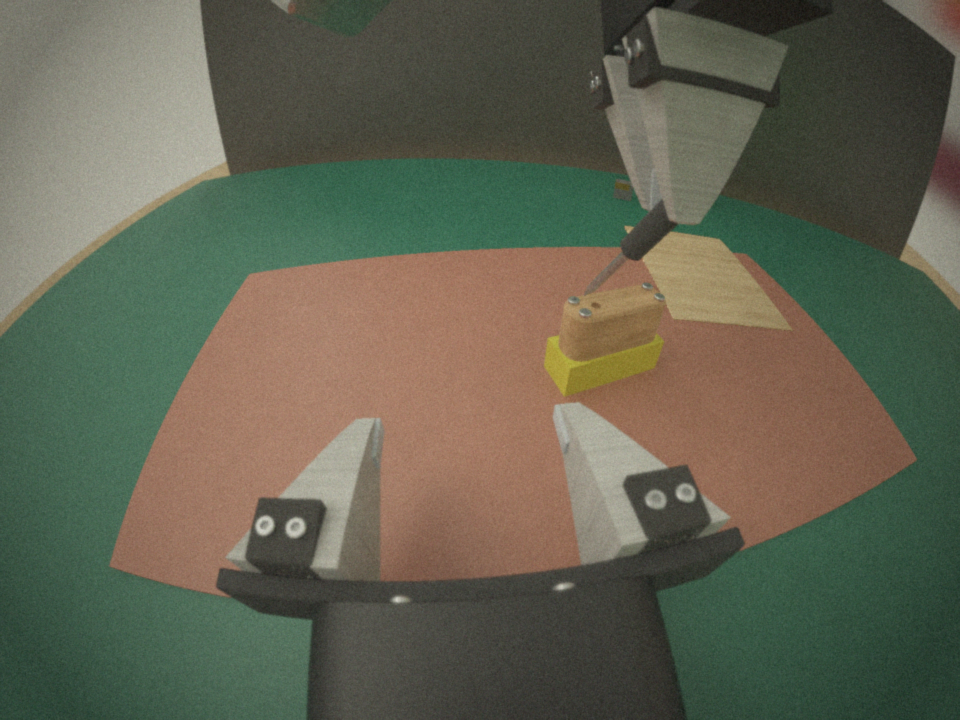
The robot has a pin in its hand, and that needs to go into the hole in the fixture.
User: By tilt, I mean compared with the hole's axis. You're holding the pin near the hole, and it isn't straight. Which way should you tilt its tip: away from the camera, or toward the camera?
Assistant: toward
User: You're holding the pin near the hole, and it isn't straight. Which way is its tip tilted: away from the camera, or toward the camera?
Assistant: away
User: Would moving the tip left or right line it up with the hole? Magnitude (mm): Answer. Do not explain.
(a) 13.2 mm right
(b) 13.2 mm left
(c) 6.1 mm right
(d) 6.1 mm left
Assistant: c
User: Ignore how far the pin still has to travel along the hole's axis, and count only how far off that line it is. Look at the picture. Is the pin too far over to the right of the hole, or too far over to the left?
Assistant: left
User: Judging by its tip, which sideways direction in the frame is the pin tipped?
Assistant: Left
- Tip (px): (584, 295)
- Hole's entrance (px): (596, 305)
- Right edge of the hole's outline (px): (601, 306)
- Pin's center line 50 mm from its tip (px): (656, 224)
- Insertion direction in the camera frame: [0.01, 0.73, 0.68]
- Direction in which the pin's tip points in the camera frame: [-0.33, 0.38, 0.87]
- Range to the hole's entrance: 17.5 cm
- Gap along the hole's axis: 4.1 mm
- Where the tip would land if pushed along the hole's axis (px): (582, 303)
